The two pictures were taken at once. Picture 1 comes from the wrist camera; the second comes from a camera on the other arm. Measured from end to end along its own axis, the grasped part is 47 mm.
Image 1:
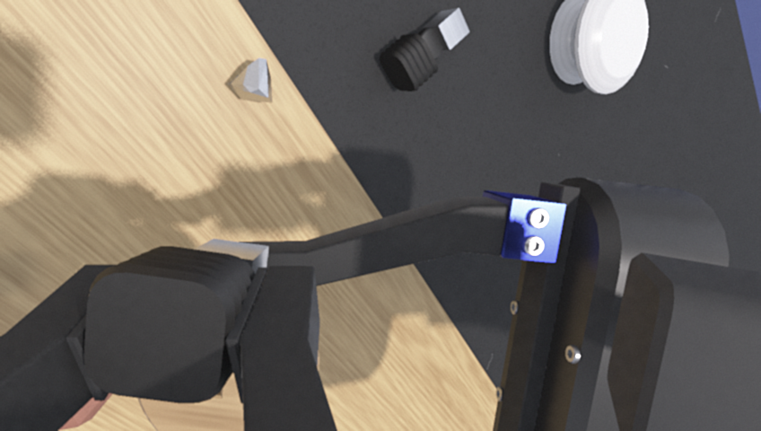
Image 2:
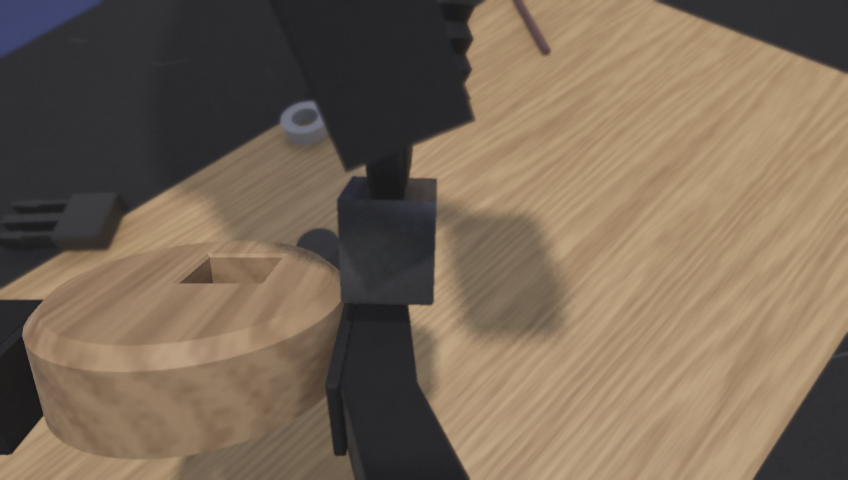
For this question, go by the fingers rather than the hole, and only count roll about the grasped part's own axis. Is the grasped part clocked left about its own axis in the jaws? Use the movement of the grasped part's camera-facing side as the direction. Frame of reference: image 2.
yes

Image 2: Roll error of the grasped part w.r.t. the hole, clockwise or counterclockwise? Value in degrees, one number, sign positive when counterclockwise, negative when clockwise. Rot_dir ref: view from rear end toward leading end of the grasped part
-1.3

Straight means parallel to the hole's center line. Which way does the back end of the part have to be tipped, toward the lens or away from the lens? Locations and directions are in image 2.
Away from the lens

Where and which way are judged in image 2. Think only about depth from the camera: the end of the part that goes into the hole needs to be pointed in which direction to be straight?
Toward the camera

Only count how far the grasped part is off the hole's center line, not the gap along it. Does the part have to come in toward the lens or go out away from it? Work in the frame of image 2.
out

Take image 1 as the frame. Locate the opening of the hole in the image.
[195, 369]

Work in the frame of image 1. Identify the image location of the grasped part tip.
[239, 268]

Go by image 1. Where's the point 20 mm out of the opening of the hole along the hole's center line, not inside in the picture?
[158, 410]

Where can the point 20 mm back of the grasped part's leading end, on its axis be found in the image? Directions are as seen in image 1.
[212, 290]

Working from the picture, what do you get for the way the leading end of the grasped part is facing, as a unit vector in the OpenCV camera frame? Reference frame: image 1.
[-0.01, -0.14, 0.99]

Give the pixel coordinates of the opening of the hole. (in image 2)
[232, 267]

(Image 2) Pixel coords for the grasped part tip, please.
[391, 285]

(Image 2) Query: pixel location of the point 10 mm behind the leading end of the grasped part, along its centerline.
[391, 227]

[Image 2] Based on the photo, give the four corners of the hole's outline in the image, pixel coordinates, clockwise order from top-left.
[176, 282], [209, 254], [282, 254], [260, 282]

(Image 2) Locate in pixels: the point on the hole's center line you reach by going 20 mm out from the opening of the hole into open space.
[219, 157]

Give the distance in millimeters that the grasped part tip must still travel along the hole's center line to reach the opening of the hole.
1 mm

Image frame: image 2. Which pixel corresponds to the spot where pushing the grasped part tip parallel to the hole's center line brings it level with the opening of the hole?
[391, 288]

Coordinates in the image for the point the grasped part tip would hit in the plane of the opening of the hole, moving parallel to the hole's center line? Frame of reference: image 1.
[240, 267]
